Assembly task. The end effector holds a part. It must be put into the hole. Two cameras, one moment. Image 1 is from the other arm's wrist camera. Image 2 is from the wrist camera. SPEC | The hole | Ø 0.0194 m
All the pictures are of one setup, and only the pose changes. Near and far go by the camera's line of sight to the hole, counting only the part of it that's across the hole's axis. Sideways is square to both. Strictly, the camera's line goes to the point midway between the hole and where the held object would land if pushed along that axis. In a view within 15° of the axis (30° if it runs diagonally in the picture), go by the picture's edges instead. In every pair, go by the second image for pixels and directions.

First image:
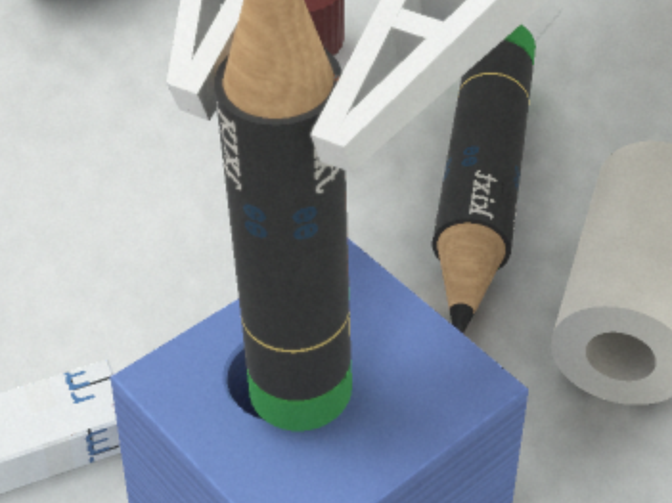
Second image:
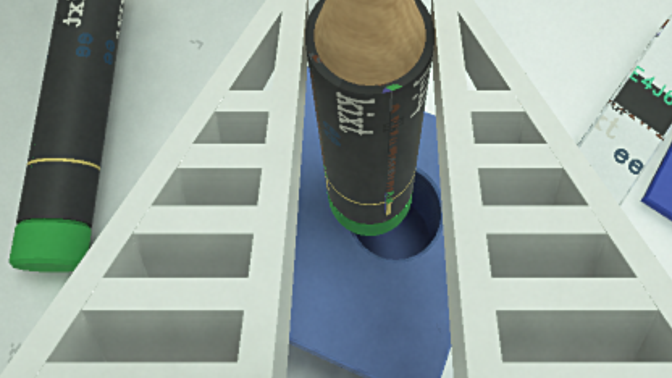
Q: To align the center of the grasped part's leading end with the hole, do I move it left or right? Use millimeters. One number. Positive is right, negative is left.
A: +5.4
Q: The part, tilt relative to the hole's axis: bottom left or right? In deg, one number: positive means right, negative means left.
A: 0
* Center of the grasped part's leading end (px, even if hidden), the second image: (369, 194)

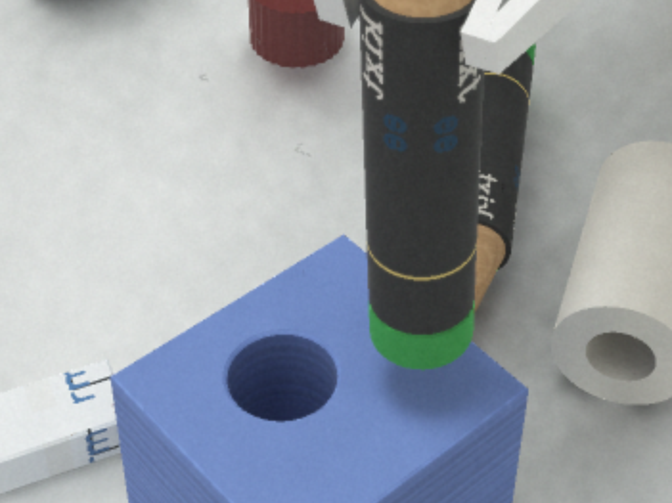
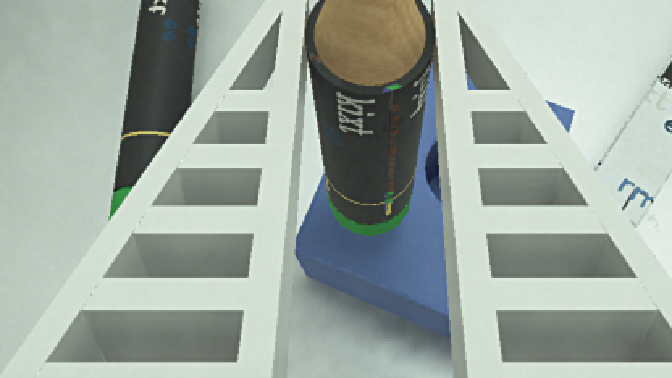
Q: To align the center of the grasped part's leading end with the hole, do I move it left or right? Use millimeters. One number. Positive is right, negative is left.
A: +22.1
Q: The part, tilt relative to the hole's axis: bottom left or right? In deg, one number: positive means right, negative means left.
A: -1
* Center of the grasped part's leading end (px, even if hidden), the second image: (369, 194)

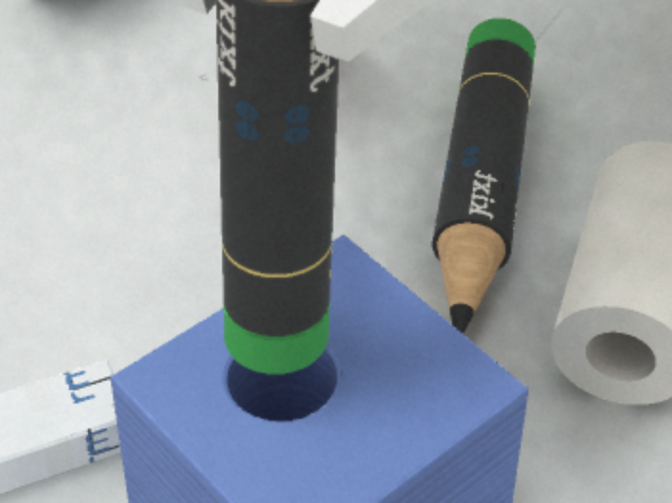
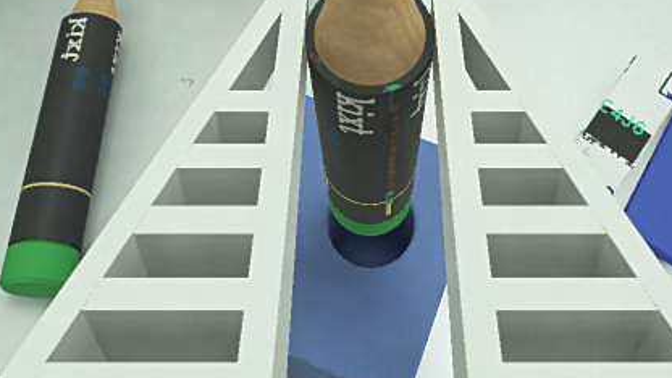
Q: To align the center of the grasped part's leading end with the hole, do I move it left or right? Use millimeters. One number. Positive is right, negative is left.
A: +0.3
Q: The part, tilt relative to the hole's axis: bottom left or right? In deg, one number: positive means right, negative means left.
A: 0
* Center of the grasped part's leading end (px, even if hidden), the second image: (369, 194)

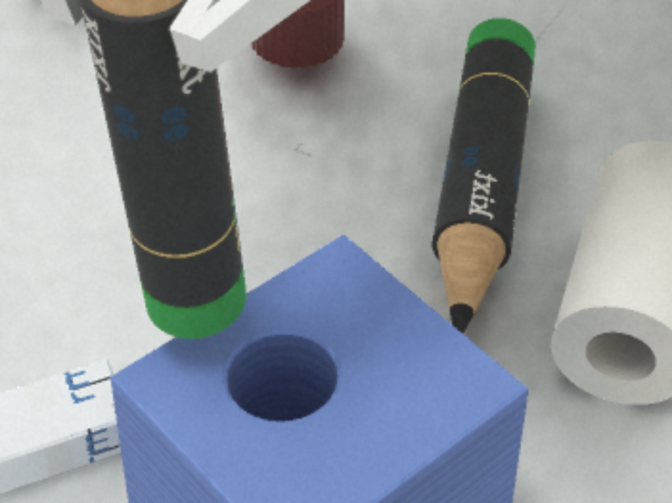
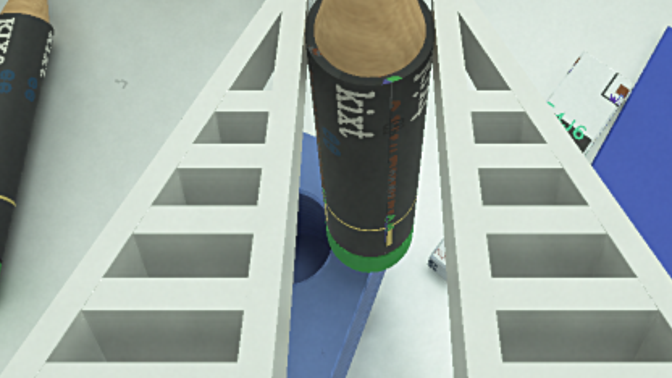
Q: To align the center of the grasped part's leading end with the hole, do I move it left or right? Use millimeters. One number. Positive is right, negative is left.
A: -17.6
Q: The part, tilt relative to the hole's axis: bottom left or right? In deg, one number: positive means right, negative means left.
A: 0
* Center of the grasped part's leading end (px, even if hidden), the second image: (370, 230)

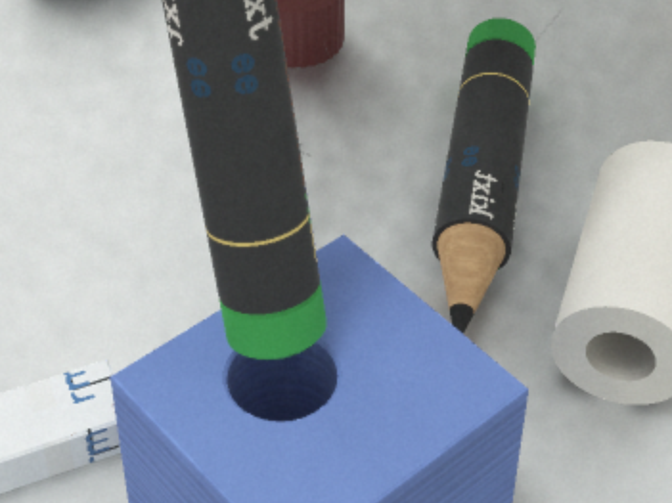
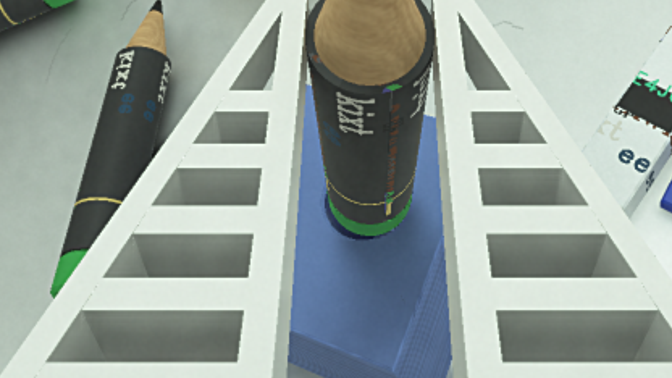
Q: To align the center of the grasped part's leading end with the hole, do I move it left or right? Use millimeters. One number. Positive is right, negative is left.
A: -0.8
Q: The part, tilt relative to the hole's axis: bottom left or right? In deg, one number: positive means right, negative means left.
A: -8
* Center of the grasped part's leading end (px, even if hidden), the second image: (369, 194)

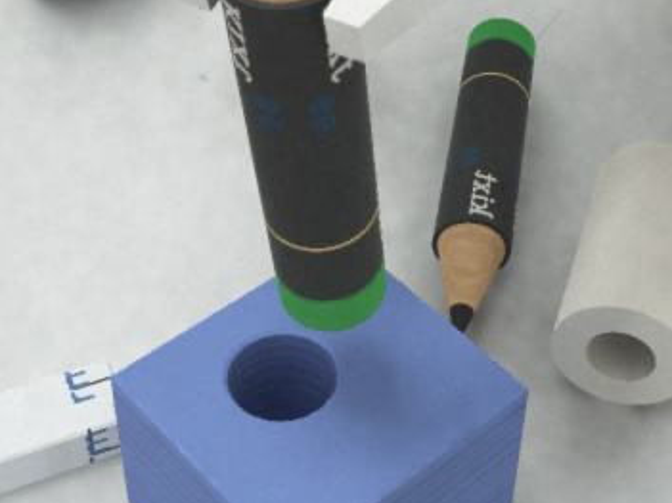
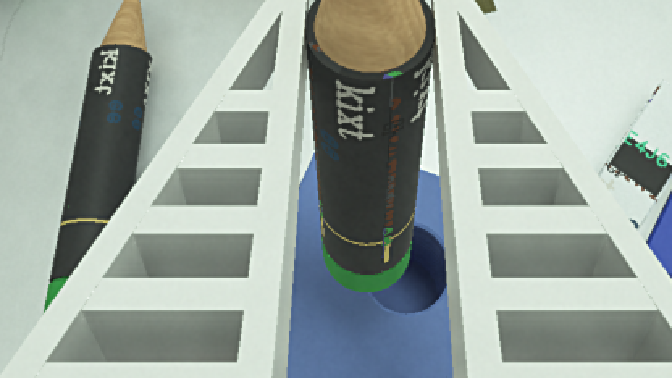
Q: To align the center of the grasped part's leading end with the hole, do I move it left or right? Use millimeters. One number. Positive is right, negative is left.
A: +9.0
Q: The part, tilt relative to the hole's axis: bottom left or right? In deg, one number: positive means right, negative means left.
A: -1
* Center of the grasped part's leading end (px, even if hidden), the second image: (366, 250)
